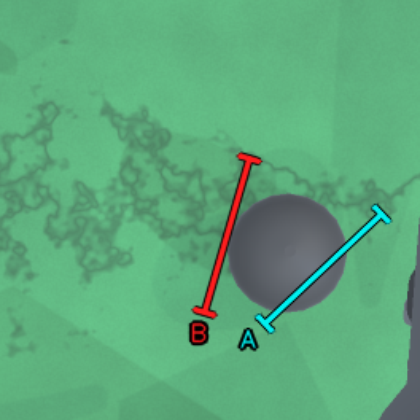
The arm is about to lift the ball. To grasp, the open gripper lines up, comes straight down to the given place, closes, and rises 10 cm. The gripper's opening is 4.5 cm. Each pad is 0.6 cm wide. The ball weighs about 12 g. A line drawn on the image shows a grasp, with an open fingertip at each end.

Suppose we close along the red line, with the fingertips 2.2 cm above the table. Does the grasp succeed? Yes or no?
No
